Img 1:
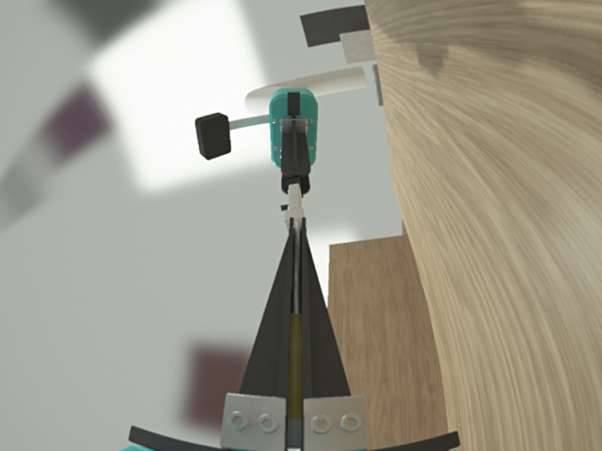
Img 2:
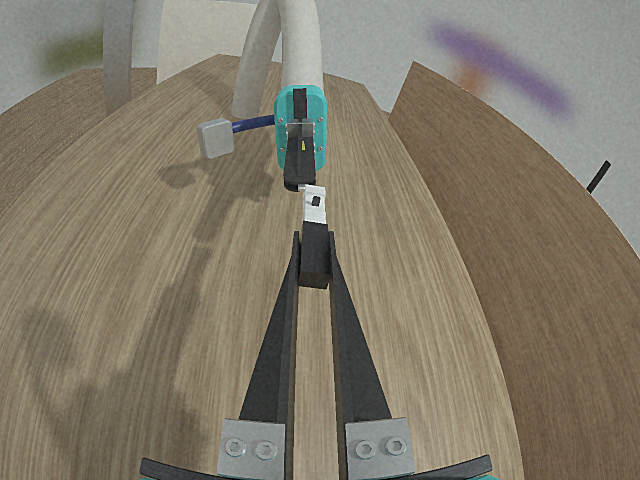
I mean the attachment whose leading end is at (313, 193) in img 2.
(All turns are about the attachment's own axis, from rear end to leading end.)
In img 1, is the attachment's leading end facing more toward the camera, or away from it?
toward

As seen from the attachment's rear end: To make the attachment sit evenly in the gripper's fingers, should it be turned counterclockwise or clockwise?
counterclockwise
